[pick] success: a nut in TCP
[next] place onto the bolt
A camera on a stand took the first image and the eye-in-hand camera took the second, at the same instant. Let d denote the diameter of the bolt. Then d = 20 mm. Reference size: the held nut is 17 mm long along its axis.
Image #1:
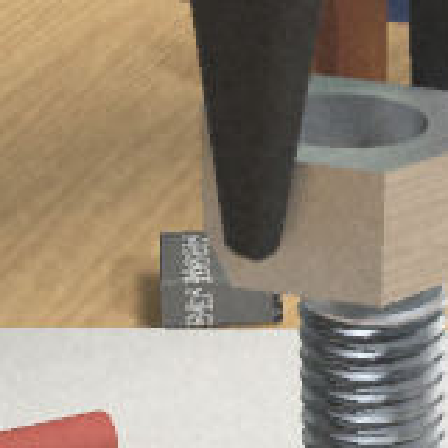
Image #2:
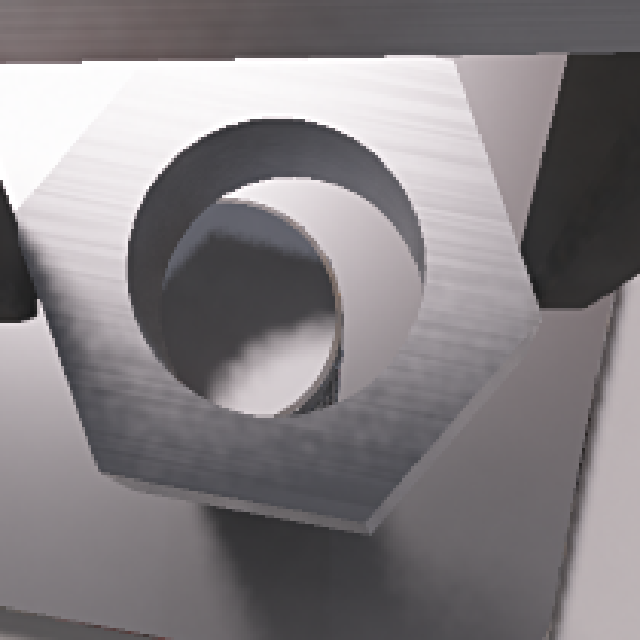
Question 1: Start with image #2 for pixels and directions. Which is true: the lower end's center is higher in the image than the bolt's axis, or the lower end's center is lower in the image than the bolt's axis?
lower
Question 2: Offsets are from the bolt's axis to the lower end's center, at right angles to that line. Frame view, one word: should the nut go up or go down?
up
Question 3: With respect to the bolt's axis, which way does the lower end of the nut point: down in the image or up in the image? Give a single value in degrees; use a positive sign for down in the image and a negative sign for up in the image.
0
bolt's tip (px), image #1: [373, 283]
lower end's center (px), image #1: [343, 249]
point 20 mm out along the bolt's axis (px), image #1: [372, 138]
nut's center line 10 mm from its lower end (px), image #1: [344, 174]
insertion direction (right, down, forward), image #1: [-0.04, 0.86, 0.51]
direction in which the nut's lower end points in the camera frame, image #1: [-0.06, 0.88, 0.47]
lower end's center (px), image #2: [291, 309]
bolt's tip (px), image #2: [224, 314]
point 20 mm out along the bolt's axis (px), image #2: [210, 266]
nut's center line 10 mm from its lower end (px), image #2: [282, 285]
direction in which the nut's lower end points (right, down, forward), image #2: [0.02, 0.00, 1.00]
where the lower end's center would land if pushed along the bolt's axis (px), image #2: [292, 324]
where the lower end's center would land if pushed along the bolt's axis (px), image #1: [343, 297]
